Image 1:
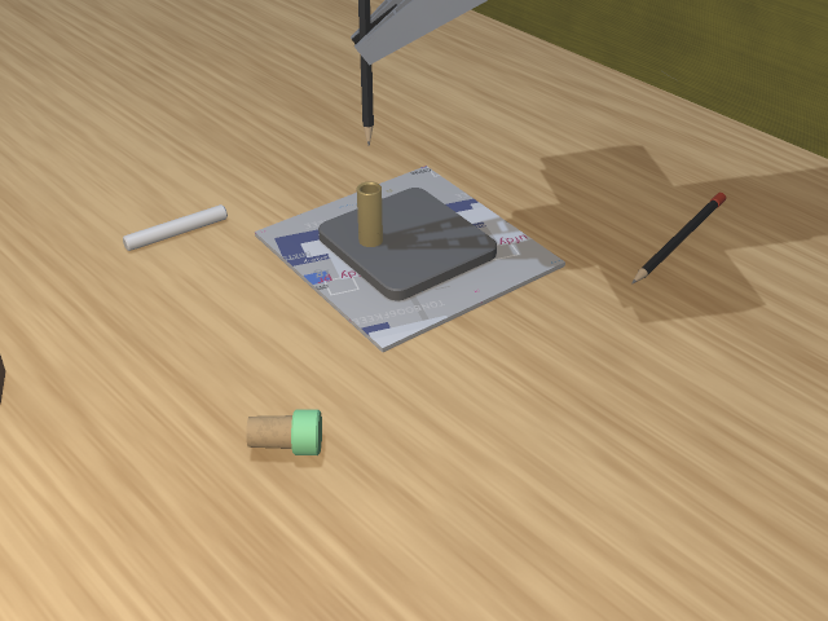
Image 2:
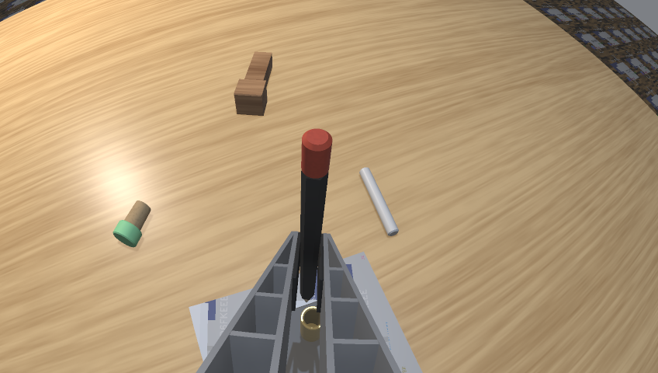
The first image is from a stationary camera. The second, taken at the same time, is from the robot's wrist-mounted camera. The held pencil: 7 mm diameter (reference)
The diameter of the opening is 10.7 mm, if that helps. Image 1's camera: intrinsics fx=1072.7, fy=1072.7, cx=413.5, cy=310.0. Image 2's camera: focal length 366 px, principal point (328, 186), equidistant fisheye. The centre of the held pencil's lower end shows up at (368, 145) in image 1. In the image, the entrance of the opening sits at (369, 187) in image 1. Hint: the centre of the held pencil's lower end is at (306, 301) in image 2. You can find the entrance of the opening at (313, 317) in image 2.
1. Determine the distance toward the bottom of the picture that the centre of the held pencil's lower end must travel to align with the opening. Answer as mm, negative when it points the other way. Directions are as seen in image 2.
0.2
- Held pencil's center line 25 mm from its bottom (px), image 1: (367, 106)
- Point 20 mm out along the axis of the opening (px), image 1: (368, 158)
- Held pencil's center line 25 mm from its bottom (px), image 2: (307, 285)
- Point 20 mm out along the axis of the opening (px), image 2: (314, 308)
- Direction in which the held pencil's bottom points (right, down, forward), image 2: [-0.07, 0.58, 0.81]
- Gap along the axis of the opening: 30.8 mm
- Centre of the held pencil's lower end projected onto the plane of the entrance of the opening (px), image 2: (305, 317)
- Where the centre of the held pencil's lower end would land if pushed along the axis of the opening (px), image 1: (370, 191)
